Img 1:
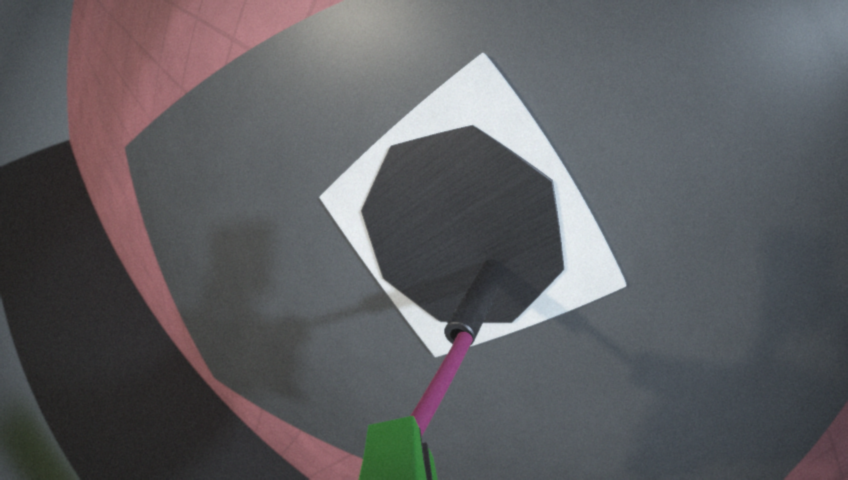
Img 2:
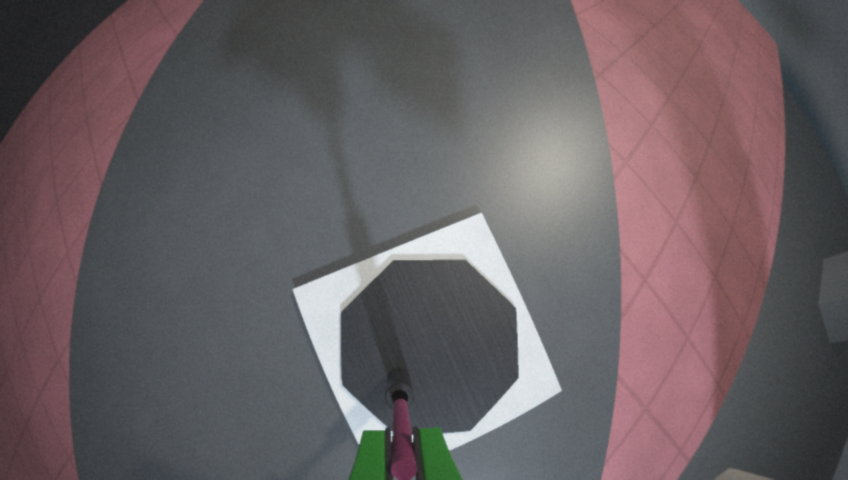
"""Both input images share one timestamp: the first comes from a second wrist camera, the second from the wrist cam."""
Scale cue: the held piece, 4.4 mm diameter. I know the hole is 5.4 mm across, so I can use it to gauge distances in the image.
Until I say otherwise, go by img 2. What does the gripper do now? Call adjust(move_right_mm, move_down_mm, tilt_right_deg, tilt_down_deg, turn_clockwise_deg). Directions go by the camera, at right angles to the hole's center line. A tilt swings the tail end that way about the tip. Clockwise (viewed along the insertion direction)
adjust(-0.2, -2.3, 0, 0, 0)
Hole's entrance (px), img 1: (458, 335)
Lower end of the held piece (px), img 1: (465, 338)
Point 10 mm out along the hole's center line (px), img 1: (446, 358)
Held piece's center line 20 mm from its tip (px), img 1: (437, 388)
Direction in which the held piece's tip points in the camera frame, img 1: [0.41, -0.38, 0.83]
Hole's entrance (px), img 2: (399, 397)
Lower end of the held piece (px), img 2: (400, 405)
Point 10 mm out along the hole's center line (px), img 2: (400, 405)
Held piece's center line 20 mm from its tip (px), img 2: (401, 423)
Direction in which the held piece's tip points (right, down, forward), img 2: [-0.08, 0.26, 0.96]
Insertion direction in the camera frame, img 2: [-0.08, 0.26, 0.96]
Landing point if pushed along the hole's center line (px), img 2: (400, 404)
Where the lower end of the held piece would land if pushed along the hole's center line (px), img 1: (466, 335)
